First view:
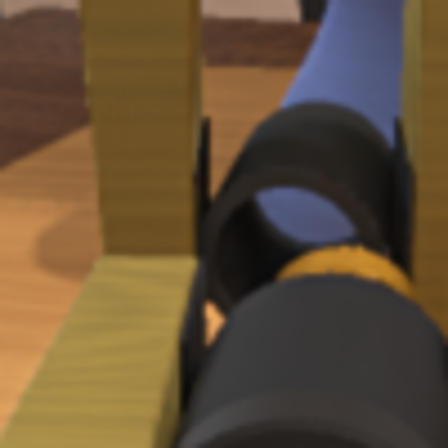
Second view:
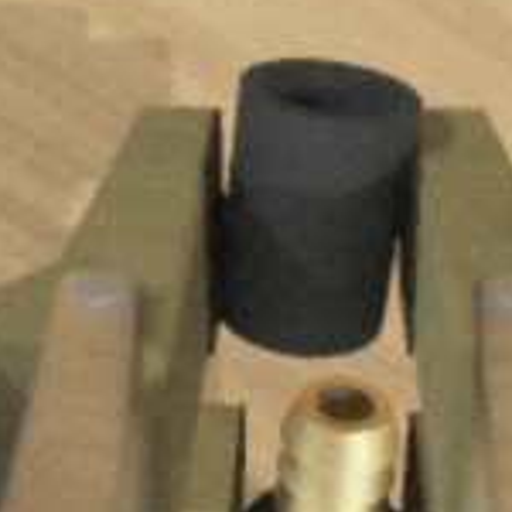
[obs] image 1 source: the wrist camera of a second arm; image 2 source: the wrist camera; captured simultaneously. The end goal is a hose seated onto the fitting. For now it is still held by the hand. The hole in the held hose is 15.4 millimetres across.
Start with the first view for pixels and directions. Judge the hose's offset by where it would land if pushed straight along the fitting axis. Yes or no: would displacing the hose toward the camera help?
Yes

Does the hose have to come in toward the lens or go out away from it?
in

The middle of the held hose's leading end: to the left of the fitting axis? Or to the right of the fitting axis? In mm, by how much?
left, 6.6 mm

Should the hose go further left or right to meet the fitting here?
right

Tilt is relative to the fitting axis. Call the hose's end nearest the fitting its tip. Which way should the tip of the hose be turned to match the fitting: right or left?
Right

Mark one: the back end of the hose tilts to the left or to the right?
right
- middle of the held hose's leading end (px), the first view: (288, 259)
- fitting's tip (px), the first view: (346, 304)
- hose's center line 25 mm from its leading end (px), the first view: (315, 189)
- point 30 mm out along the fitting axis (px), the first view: (363, 204)
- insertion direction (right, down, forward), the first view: [-0.08, 0.41, -0.91]
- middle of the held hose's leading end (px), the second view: (298, 313)
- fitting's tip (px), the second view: (344, 403)
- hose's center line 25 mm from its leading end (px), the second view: (327, 113)
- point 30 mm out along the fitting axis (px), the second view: (375, 178)
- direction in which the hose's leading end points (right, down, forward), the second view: [-0.13, 0.91, 0.39]
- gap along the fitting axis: 11.9 mm
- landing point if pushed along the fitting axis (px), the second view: (289, 397)
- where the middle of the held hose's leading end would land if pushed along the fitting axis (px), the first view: (276, 302)
